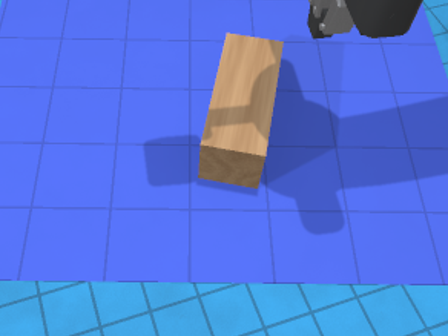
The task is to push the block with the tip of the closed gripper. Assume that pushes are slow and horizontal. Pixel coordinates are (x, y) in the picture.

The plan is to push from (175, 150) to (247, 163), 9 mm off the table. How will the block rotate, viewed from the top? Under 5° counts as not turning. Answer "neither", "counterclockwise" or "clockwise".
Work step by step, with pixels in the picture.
In the picture, it goes mostly right.
The center of mass is at (241, 108). Projected to the push's height, it's at (240, 118).
The push's line passes below the center of mass.
Pushing right, below the center of mass, turns it counterclockwise.
Answer: counterclockwise
